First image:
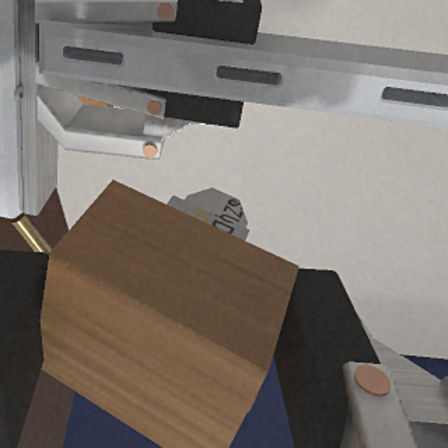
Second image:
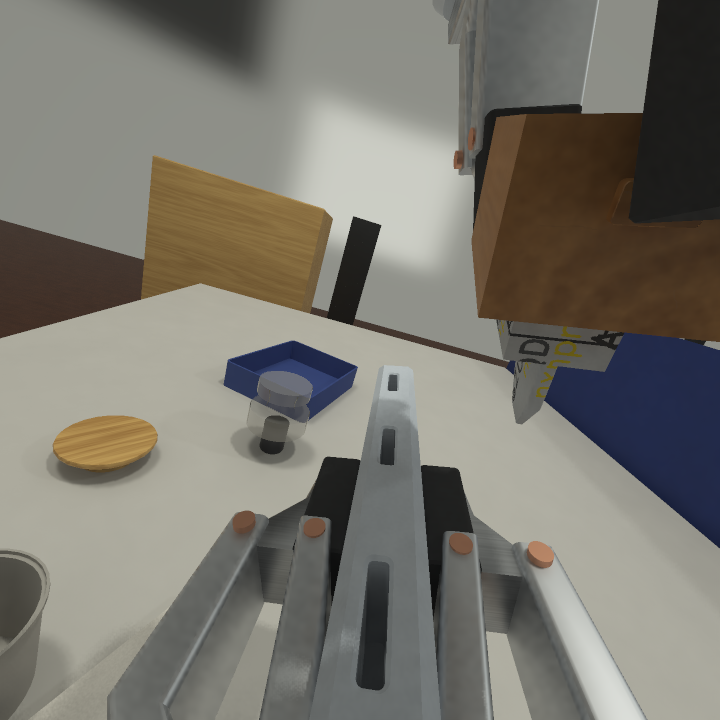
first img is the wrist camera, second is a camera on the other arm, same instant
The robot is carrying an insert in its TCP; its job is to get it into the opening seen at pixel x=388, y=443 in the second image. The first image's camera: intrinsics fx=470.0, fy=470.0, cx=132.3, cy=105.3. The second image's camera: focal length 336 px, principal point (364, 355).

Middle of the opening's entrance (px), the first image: (248, 76)
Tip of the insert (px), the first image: (224, 195)
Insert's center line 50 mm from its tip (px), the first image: (150, 333)
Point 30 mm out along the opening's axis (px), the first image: (257, 125)
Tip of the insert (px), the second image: (517, 411)
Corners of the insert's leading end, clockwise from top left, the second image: (511, 399), (518, 400), (522, 424), (515, 423)
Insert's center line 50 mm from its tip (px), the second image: (599, 176)
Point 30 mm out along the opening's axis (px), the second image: (394, 333)
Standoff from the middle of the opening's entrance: 13 mm
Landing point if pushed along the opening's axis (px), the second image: (508, 457)
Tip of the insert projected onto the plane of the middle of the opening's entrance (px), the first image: (224, 170)
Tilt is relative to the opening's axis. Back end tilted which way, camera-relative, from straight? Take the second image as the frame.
Toward the camera.
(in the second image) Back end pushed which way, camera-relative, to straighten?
Away from the camera.
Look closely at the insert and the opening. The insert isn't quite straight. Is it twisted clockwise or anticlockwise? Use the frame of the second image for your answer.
clockwise
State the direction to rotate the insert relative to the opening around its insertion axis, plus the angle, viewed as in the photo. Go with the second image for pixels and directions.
counterclockwise, 7°
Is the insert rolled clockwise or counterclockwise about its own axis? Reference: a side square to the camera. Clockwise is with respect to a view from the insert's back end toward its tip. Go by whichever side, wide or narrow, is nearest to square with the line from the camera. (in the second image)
Counterclockwise
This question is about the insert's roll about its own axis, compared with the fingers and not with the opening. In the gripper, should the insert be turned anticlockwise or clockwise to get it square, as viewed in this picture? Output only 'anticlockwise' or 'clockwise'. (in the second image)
anticlockwise
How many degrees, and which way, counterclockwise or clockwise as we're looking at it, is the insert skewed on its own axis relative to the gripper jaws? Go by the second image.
12 degrees clockwise
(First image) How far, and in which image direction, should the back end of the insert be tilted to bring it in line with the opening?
16° to the right
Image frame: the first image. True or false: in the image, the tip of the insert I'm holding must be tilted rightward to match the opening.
False
